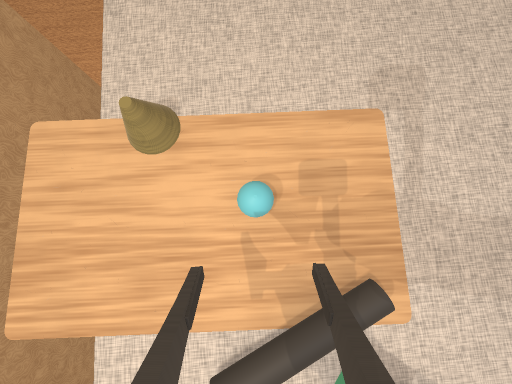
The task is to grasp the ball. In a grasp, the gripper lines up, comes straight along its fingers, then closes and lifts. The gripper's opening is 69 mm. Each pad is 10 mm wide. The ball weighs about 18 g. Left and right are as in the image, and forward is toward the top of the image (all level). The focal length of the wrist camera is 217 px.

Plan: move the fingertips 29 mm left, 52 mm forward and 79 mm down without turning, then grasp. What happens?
A finger hits the ball on the way in.
